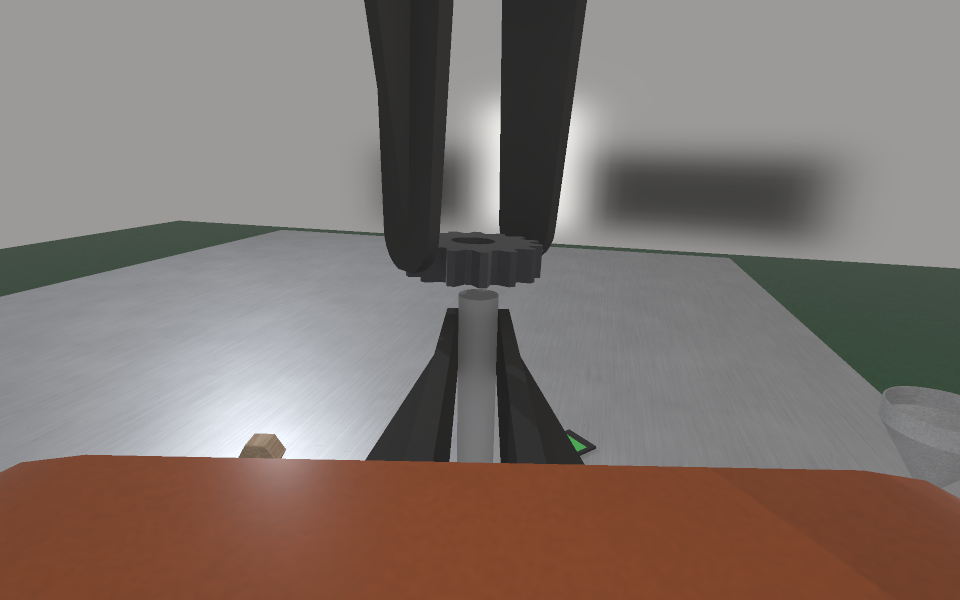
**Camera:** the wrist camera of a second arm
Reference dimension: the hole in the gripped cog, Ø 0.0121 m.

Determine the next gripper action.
Swing the gripped cog's tail end 2.1° closer to the camera, pivoting on its leading end. Move the gripped cog 1.9 mm right and 1.9 mm farther from the camera. Then push it straight on.
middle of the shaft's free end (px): (478, 294)
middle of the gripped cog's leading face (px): (471, 272)
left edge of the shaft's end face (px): (458, 294)
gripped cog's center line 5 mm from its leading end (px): (472, 253)
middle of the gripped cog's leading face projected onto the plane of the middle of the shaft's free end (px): (471, 296)
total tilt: 2.5°
